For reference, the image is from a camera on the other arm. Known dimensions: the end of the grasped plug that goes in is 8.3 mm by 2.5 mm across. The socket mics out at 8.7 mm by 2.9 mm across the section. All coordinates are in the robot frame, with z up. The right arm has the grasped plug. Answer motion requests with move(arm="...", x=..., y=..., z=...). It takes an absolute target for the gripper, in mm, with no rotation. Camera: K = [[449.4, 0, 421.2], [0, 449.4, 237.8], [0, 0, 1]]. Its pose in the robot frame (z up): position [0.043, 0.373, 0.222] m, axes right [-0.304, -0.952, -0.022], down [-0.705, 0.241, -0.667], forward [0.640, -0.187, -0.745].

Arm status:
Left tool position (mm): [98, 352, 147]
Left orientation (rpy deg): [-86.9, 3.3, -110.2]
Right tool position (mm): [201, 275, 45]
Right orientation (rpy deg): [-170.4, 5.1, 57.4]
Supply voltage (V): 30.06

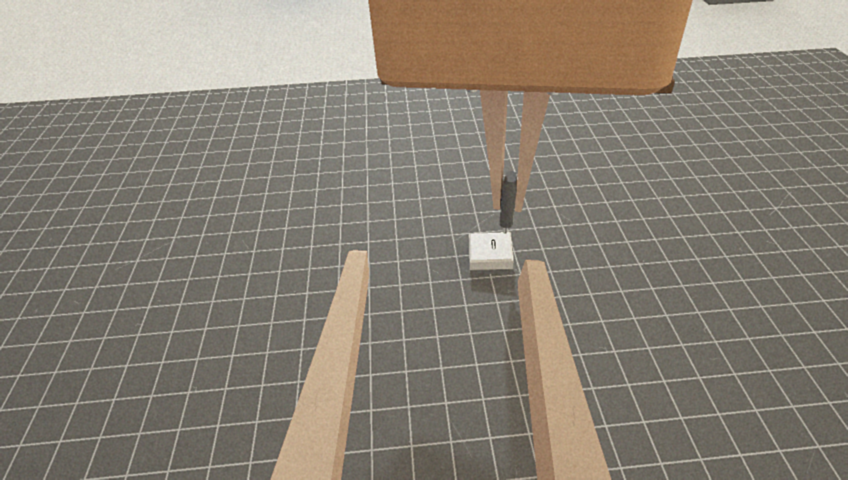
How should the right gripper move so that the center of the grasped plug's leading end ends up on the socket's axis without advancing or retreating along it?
move(arm="right", x=205, y=281, z=44)

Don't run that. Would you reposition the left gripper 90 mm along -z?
move(arm="left", x=98, y=352, z=57)
